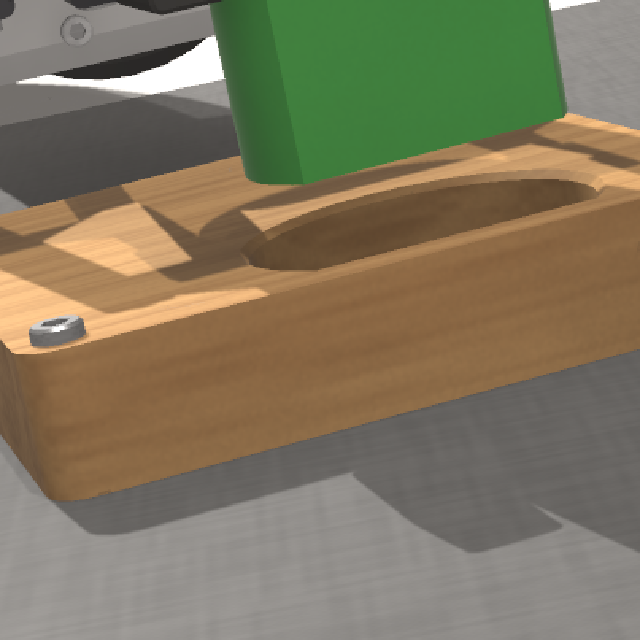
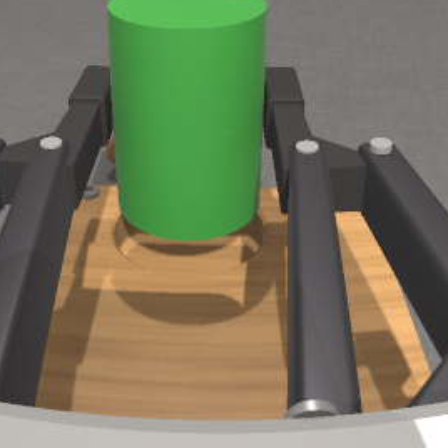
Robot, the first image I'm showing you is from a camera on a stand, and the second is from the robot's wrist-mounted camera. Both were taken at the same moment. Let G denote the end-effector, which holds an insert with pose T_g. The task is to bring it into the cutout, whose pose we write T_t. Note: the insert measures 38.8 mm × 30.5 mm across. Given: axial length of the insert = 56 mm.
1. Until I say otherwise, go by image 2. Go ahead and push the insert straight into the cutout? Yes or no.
Yes. It's lined up and straight, so guide it straight in.
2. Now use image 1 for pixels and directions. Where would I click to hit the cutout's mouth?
x=420, y=217
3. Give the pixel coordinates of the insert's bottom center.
x=405, y=141
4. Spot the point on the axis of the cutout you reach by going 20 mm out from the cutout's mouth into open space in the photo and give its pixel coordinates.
x=390, y=51
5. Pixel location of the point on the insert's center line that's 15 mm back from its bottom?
x=381, y=14
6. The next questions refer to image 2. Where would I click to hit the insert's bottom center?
x=189, y=198
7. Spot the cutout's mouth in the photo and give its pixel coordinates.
x=189, y=225
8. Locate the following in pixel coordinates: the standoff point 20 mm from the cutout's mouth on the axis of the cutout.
x=187, y=166
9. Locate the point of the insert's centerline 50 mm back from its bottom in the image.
x=187, y=27
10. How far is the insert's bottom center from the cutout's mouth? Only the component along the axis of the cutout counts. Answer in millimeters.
9.4 mm
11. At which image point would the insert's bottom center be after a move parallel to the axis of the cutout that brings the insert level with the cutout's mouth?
x=189, y=225
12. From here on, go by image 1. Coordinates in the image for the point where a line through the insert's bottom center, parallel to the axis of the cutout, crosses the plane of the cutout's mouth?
x=419, y=218
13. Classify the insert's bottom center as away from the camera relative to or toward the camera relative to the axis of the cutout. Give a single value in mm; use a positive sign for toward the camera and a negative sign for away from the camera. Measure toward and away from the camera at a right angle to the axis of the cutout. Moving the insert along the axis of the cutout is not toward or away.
0.3
